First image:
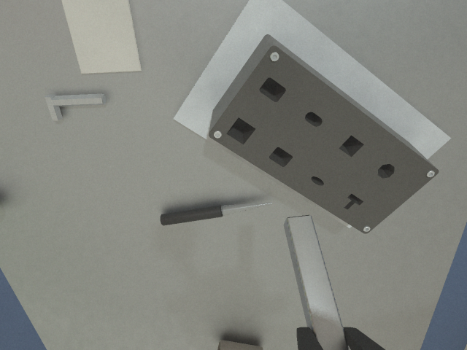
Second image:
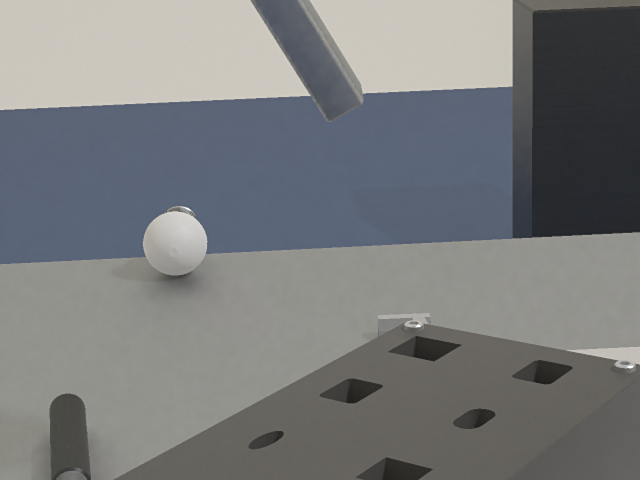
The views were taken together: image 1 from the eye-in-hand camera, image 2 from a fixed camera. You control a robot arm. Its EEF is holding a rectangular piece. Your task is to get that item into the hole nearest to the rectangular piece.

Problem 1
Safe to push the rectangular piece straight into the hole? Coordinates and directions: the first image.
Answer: Not yet. Tilt the rectangular piece's rear end 30° to the near side, pivoting on its leading end. Turn it 35° clockwise, as seen from its rear end. Shift the rectangular piece 0.07 cm to the far side. Then push it straight in.
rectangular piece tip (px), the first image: (296, 219)
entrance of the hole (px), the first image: (280, 157)
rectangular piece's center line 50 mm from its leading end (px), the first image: (322, 319)
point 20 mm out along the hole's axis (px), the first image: (284, 170)
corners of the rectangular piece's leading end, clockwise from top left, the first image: (287, 217), (310, 214), (306, 221), (284, 223)
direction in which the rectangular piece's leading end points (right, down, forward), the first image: [-0.14, -0.85, 0.51]
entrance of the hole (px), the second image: (351, 390)
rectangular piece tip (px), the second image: (345, 104)
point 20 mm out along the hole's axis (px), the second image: (349, 316)
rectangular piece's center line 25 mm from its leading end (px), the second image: (291, 17)
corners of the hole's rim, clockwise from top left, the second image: (316, 396), (349, 377), (385, 385), (353, 404)
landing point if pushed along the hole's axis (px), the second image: (354, 390)
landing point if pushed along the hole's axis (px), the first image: (280, 156)
